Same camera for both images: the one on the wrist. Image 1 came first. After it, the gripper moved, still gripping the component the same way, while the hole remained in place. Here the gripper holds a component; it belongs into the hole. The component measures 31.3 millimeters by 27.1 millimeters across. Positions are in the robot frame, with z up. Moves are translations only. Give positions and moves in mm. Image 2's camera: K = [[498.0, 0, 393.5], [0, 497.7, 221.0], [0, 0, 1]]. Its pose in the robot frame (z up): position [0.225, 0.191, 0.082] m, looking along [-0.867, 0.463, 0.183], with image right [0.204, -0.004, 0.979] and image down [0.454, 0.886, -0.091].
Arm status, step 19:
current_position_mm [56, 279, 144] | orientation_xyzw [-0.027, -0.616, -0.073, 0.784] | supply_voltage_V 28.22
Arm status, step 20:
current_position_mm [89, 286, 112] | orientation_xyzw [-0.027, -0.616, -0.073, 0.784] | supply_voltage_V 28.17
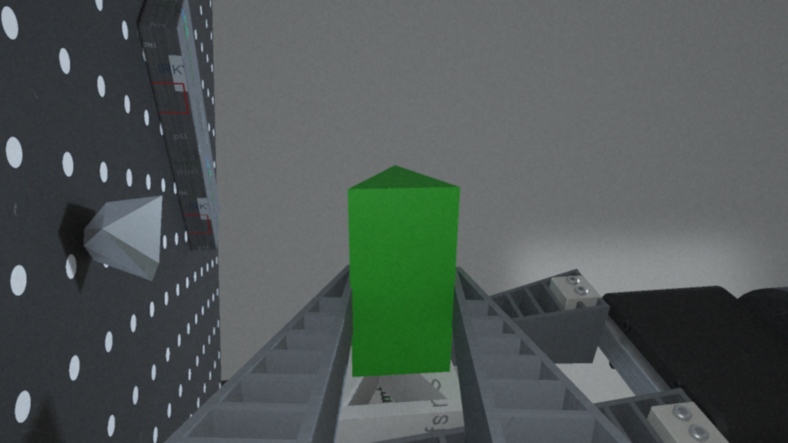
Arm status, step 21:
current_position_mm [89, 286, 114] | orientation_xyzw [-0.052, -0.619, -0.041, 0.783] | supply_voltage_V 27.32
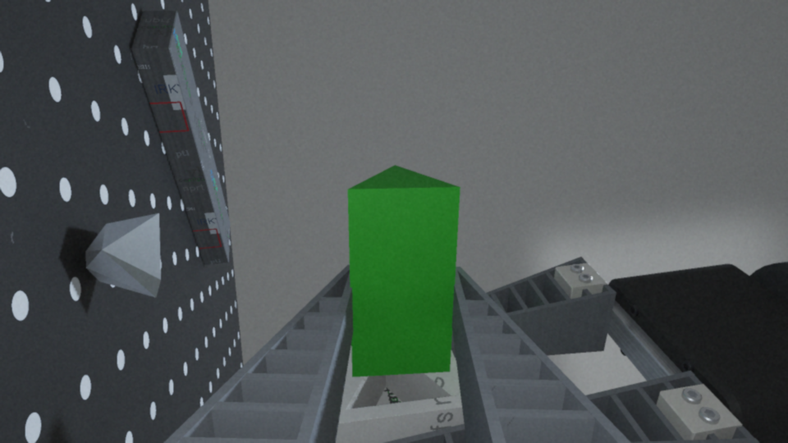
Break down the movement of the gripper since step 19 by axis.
[33, 7, -30]

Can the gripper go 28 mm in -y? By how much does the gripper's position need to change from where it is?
[0, -28, 0]

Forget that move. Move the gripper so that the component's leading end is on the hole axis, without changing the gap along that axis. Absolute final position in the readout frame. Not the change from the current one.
[86, 286, 114]
